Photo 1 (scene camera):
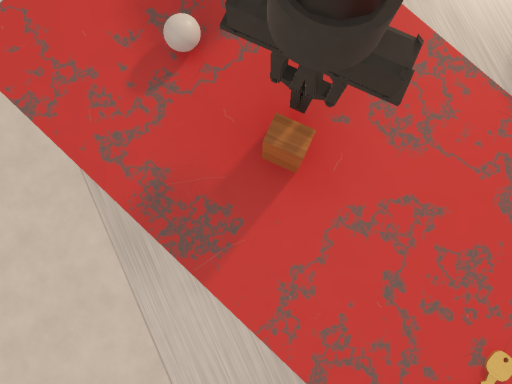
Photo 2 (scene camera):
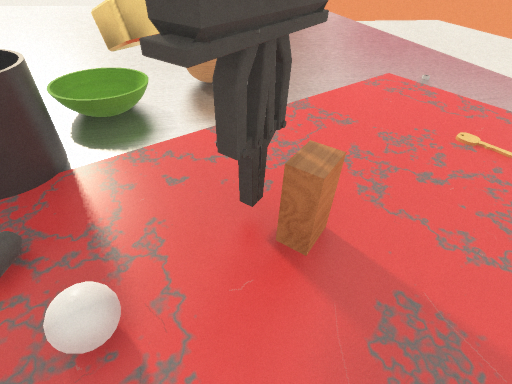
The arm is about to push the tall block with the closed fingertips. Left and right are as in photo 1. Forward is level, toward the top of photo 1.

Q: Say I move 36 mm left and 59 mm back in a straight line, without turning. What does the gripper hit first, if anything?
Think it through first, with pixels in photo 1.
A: Path of the gripper's tip: (299, 104) to (254, 177)
Height above the table: 15 mm to 15 mm
After 19 mm, a finger hits the tall block at (312, 128).
Answer: The tall block
